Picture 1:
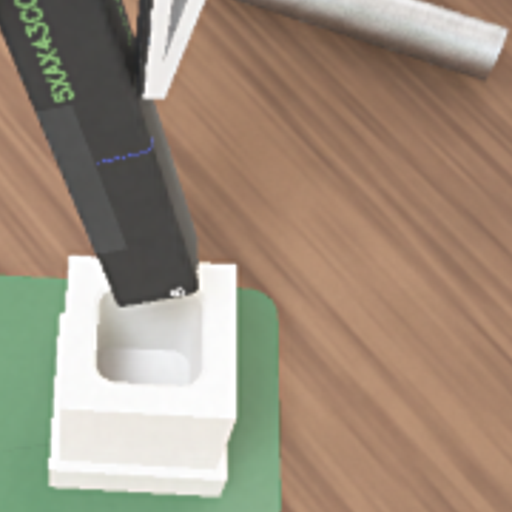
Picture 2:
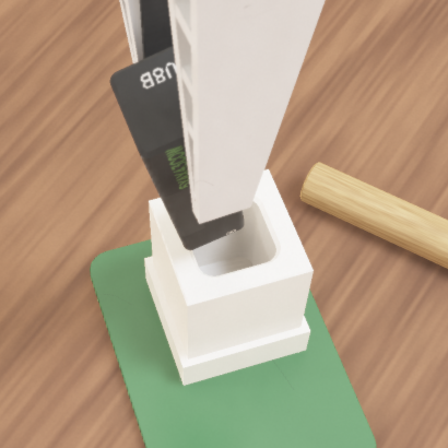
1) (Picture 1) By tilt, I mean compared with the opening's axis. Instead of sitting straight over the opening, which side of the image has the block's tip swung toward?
Right
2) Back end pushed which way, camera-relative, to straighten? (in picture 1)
Toward the camera.
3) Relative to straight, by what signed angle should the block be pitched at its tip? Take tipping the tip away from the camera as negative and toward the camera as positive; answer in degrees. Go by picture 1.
-10.3°
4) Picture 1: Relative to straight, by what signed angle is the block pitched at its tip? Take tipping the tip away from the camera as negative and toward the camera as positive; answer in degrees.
+10.3°
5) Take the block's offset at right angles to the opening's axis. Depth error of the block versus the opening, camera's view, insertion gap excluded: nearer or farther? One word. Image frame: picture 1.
farther
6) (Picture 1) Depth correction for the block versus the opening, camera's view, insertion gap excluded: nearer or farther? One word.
nearer
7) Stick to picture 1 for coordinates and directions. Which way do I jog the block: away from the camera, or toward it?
toward
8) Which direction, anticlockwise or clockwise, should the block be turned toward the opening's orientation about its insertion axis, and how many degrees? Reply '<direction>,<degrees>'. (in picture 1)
clockwise,3.5
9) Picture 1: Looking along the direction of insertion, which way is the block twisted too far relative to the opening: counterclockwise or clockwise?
counterclockwise
